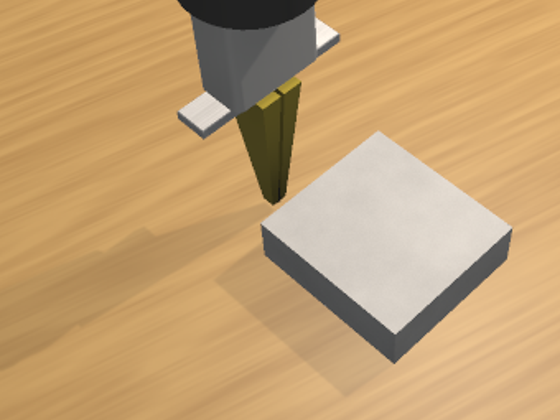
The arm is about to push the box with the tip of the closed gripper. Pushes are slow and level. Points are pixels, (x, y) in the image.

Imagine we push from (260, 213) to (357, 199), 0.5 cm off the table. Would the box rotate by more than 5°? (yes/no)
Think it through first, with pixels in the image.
In the image, it goes mostly right.
The center of mass is at (385, 241). Projected to the push's height, it's at (385, 251).
The push's line passes above the center of mass.
Pushing right, above the center of mass, turns it clockwise.
Answer: yes
